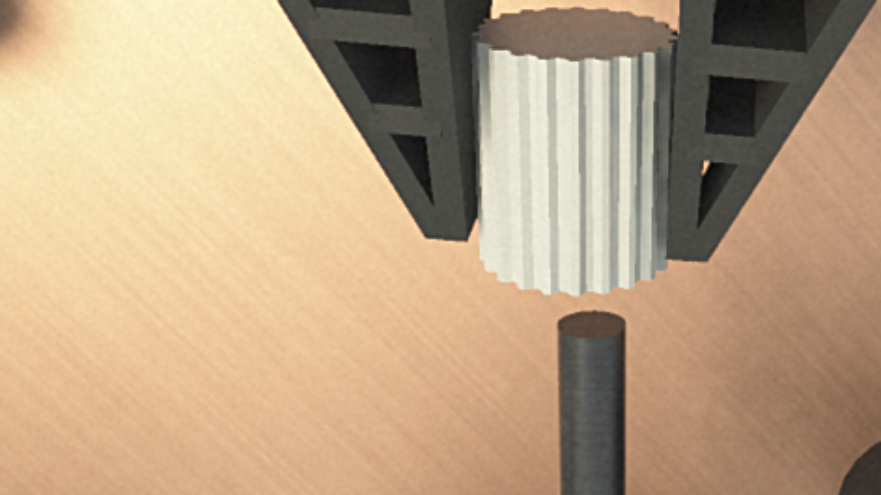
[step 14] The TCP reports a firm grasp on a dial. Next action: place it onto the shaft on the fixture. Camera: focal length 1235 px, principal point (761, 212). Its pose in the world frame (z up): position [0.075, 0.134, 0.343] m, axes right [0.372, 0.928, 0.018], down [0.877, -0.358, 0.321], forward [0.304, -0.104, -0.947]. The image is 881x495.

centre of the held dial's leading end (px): (577, 252)
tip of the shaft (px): (591, 324)
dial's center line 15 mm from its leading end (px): (576, 89)
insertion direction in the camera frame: [-0.04, 0.95, 0.32]
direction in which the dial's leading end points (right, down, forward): [-0.05, 0.92, 0.39]
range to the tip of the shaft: 12.6 cm
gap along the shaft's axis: 12.4 mm
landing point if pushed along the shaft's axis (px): (579, 379)
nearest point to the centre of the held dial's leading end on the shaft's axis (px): (591, 207)
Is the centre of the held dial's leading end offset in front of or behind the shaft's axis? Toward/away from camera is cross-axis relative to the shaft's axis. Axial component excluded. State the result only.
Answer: in front
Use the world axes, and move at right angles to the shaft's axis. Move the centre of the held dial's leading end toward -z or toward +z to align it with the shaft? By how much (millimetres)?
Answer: -z, 12.3 mm
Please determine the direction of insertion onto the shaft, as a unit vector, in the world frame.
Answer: [0.91, -0.41, 0.00]
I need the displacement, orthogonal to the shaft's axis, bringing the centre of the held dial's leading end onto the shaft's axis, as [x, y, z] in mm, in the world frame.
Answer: [-0.1, -0.2, -12.3]
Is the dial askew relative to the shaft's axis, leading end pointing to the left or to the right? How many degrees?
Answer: 0°
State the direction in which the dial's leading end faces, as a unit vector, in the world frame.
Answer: [0.91, -0.42, -0.08]
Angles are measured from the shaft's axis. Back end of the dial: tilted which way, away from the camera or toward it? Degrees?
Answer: Toward the camera, 5°
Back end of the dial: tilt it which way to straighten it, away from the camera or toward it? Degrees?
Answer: Away from the camera, 5°
